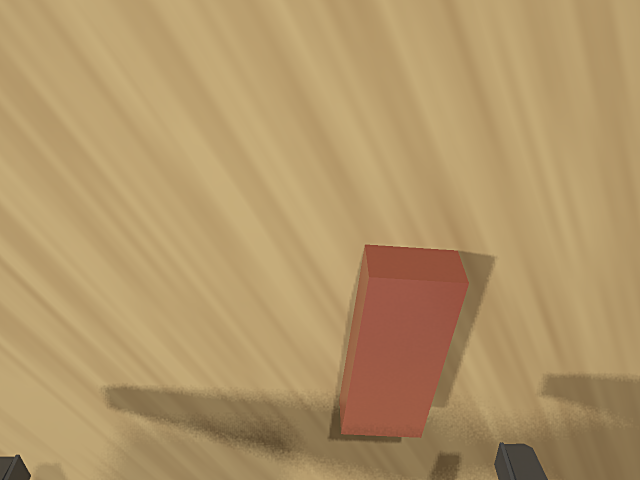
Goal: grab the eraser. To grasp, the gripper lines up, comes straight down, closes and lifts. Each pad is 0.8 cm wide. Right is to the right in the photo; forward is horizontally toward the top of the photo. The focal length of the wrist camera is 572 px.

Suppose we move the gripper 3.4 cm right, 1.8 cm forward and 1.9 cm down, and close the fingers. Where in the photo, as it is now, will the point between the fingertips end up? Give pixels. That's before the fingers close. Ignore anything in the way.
(405, 340)

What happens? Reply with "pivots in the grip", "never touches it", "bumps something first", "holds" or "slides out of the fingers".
holds

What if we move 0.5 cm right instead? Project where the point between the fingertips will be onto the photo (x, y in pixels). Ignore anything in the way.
(280, 458)
